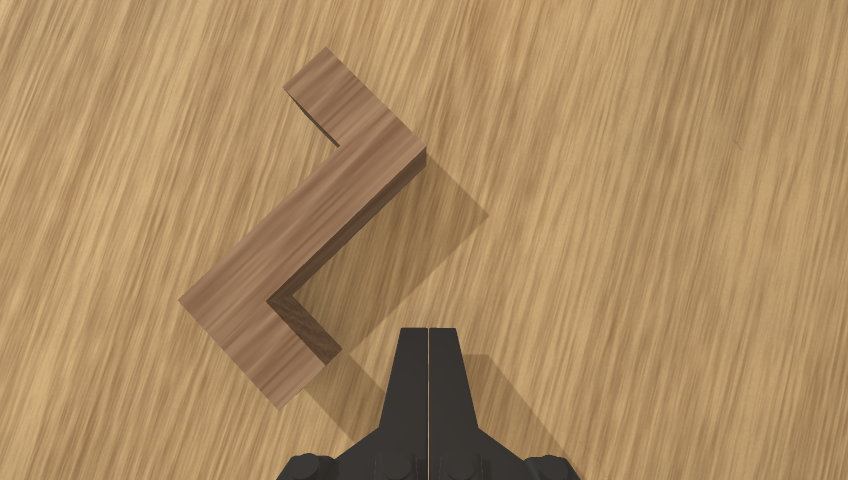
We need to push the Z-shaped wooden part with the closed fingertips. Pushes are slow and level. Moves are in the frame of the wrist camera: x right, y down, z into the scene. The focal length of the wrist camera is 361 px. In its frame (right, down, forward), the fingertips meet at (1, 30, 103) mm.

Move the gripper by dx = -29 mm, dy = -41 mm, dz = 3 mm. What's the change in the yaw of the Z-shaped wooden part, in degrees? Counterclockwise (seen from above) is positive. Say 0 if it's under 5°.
14
